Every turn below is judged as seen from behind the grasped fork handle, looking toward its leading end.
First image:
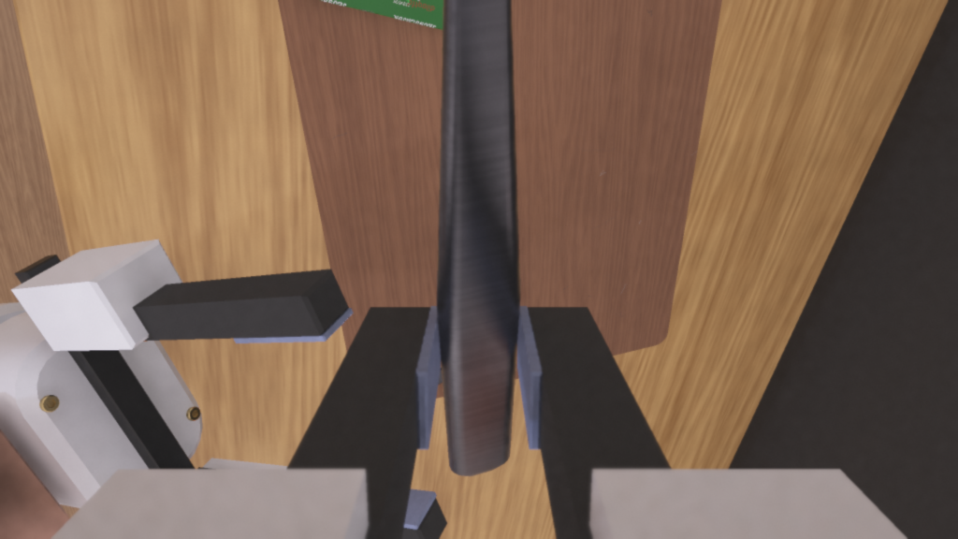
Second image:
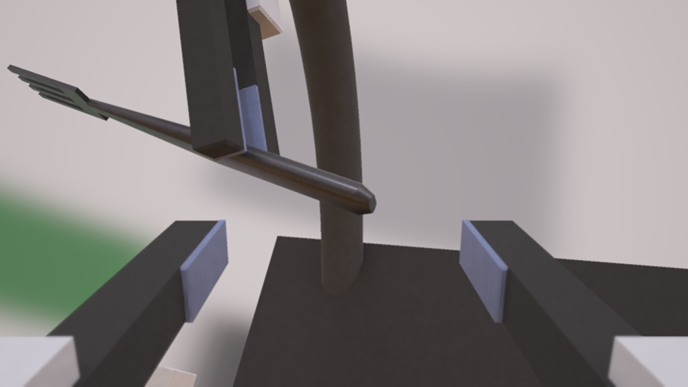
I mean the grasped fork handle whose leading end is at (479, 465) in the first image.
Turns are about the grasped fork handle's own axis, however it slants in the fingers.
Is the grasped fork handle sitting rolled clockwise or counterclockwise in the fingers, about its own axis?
counterclockwise
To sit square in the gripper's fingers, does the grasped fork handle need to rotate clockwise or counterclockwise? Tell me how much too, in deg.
clockwise, 17°
